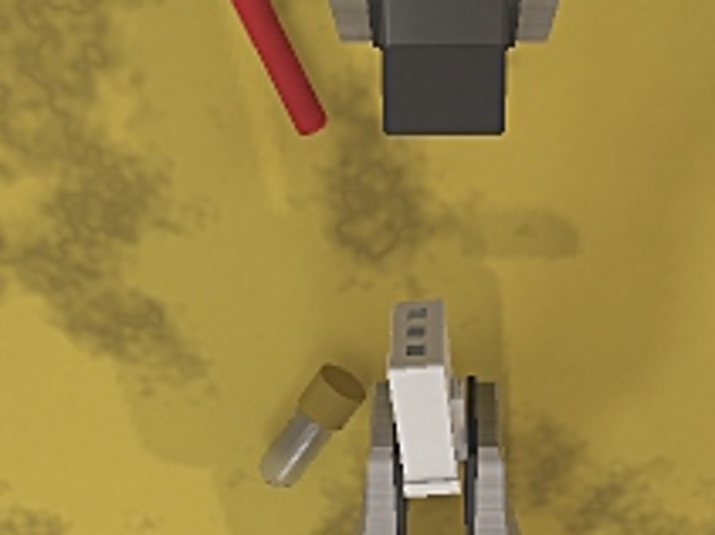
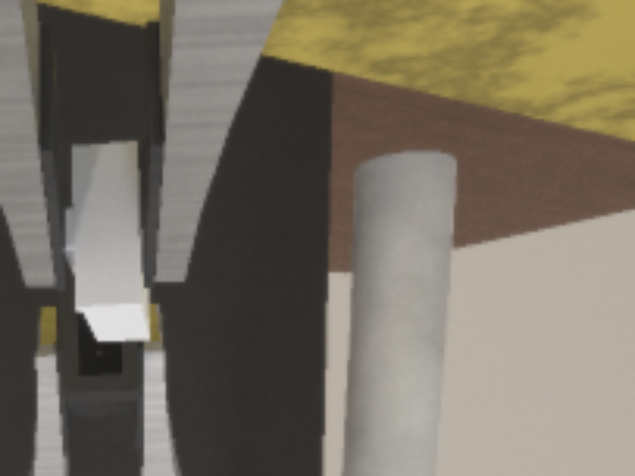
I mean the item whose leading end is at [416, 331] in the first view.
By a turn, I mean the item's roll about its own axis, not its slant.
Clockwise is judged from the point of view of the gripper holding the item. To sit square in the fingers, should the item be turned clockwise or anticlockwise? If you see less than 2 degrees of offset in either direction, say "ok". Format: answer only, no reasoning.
ok
